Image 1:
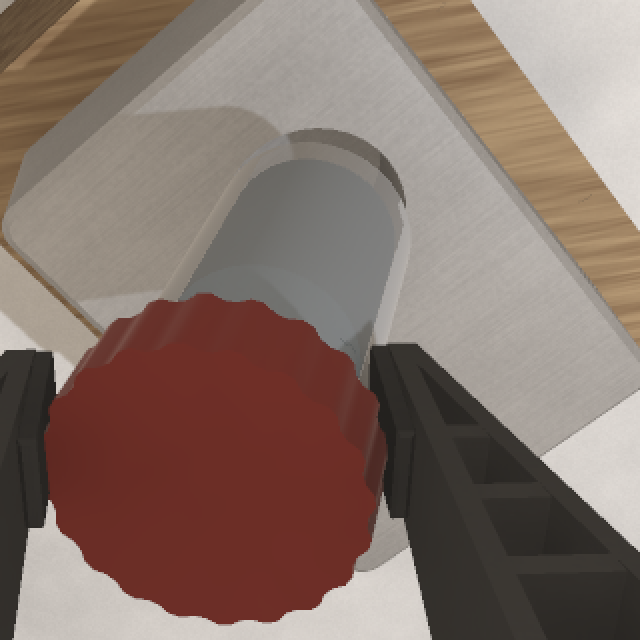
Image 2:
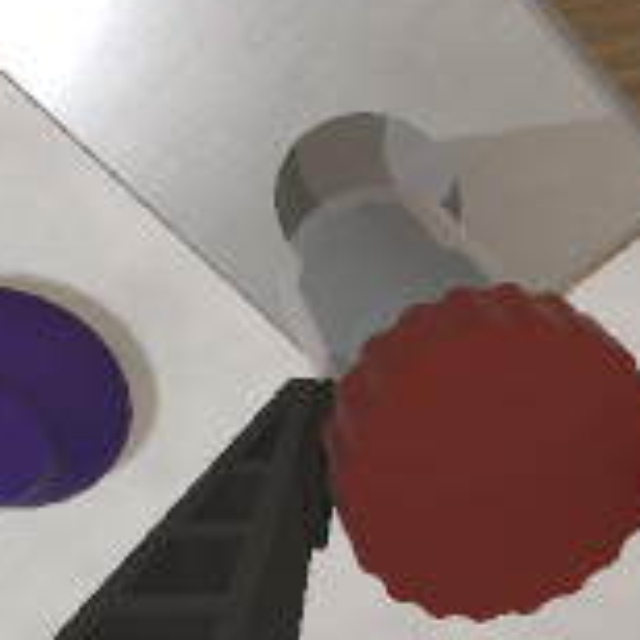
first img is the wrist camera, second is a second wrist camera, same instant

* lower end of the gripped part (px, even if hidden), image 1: [314, 232]
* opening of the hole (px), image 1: [314, 218]
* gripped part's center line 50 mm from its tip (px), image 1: [230, 427]
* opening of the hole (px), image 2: [368, 204]
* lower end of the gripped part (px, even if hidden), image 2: [376, 276]
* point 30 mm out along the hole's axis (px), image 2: [354, 280]
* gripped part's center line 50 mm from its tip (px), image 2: [476, 426]
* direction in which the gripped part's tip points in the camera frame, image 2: [-0.33, -0.42, 0.84]
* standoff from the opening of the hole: 17 mm
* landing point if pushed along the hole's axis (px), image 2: [383, 233]
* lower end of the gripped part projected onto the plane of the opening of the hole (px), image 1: [302, 189]
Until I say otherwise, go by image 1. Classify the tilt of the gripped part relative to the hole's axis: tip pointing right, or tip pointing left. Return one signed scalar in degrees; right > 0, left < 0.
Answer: +16
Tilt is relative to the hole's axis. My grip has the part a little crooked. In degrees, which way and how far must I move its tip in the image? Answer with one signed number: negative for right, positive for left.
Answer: 16°
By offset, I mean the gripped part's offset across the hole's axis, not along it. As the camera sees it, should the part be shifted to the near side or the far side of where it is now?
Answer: the far side
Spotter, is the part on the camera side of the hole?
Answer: Yes
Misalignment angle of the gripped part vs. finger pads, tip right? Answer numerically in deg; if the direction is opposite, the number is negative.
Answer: +16
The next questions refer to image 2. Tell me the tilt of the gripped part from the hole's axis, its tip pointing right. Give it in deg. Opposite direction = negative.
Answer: -15
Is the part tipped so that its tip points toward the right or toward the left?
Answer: Its tip points toward the left.
